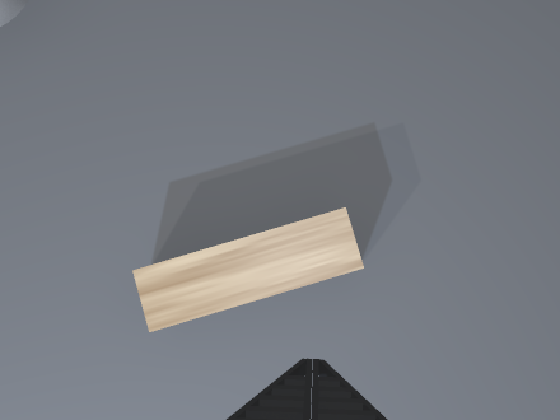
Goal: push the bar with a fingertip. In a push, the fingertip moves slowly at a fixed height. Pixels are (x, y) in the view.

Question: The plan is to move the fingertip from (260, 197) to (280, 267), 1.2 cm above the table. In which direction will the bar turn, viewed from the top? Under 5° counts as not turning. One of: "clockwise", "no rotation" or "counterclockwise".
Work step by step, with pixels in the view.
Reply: In the view, it goes mostly down.
The center of mass is at (252, 268).
The push's line passes right of the center of mass.
Pushing down, right of the center of mass, turns it clockwise.
Answer: clockwise
